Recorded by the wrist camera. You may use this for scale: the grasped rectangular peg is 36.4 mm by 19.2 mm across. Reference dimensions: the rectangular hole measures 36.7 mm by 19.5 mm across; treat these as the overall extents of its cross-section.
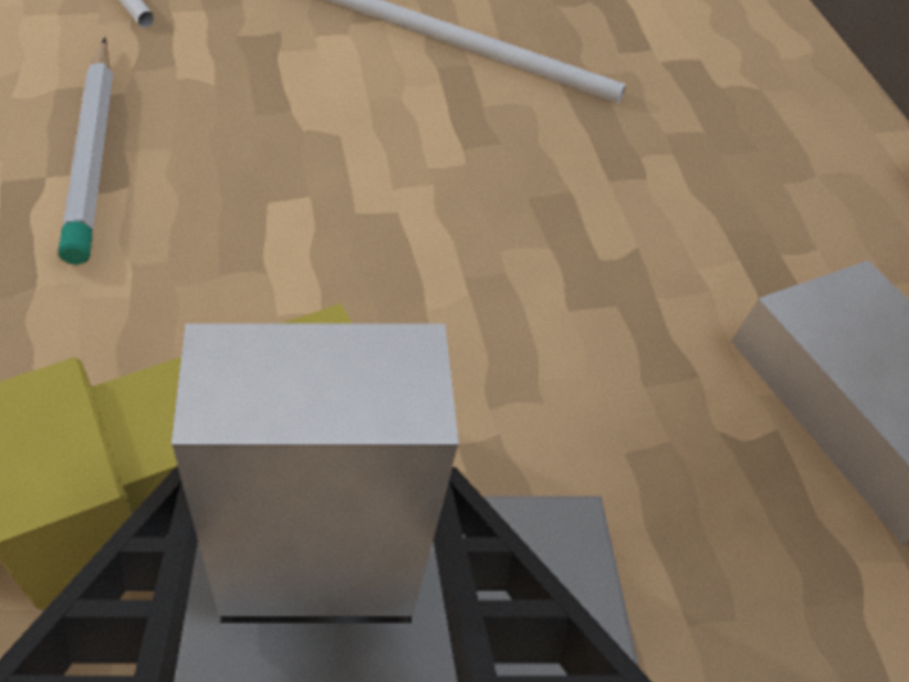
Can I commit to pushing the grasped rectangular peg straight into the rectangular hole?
Yes. It's lined up and straight, so slide it straight in.
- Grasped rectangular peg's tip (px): (315, 566)
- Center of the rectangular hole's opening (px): (315, 573)
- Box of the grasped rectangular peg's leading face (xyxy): [218, 519, 413, 615]
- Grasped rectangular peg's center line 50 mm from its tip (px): (315, 436)
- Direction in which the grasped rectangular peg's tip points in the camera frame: [0.00, 0.60, 0.80]
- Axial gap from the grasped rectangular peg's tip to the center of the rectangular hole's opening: 4 mm
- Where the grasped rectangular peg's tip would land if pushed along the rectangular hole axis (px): (315, 574)
